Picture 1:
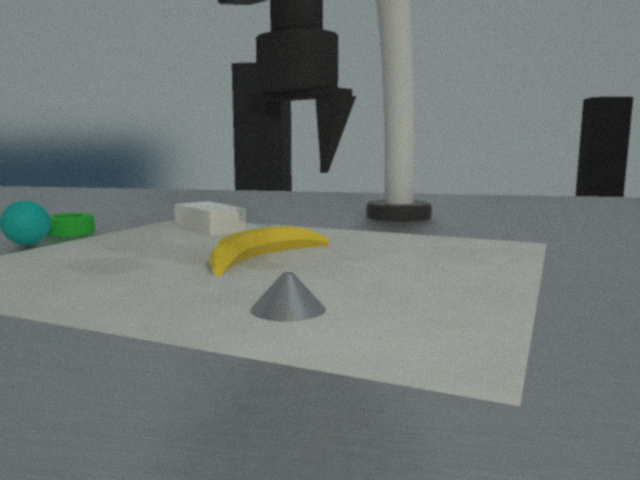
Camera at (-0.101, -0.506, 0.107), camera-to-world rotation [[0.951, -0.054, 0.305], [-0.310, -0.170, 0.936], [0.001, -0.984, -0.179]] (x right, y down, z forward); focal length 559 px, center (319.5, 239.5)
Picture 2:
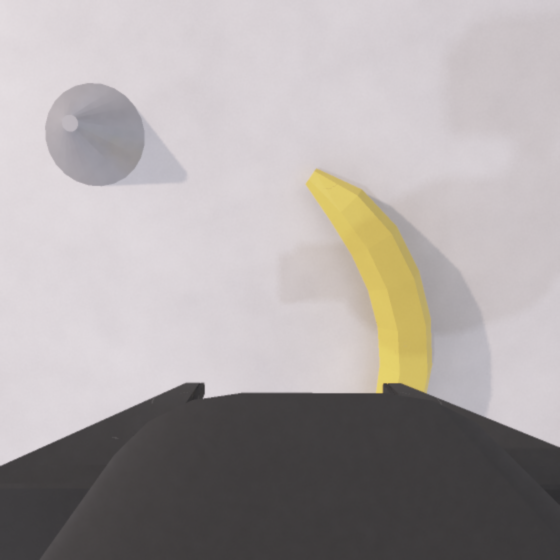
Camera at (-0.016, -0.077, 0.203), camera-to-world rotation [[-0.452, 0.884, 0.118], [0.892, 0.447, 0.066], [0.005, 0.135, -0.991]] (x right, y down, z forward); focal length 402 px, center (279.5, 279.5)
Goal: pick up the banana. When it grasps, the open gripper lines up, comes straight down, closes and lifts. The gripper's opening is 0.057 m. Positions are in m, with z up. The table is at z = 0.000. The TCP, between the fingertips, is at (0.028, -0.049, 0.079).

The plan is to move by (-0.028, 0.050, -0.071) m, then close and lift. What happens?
It's held firmly, and lifts cleanly.

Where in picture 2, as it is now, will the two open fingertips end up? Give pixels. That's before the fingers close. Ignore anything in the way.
(345, 326) and (459, 326)
